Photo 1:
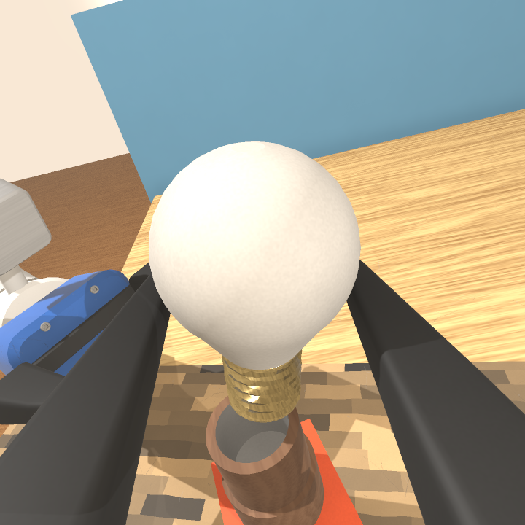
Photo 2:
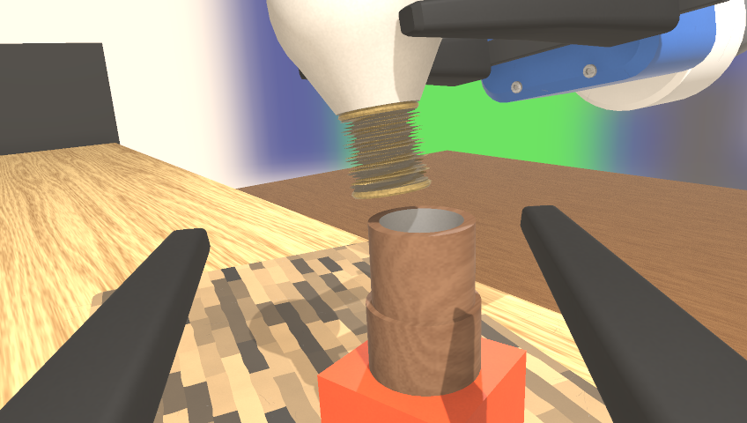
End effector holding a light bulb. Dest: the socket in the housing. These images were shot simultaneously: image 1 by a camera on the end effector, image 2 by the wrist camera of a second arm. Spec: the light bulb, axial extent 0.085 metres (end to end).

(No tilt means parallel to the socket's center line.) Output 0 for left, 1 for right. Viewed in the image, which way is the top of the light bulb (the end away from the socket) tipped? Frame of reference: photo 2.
0

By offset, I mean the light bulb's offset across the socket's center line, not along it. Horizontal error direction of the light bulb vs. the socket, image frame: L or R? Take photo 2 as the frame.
L

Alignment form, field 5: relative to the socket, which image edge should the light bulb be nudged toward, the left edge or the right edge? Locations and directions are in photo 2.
Right edge

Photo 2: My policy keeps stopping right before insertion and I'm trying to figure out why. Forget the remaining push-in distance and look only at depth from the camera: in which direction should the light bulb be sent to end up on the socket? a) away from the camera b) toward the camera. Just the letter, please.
b

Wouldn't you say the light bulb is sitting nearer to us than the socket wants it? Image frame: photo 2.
No

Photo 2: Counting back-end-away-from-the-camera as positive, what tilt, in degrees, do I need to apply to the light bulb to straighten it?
-7 degrees
